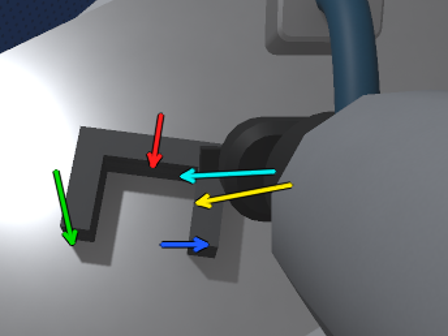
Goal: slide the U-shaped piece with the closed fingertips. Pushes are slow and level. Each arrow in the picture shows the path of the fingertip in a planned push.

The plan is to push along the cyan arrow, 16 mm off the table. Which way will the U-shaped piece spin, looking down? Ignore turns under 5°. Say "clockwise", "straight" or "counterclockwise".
straight
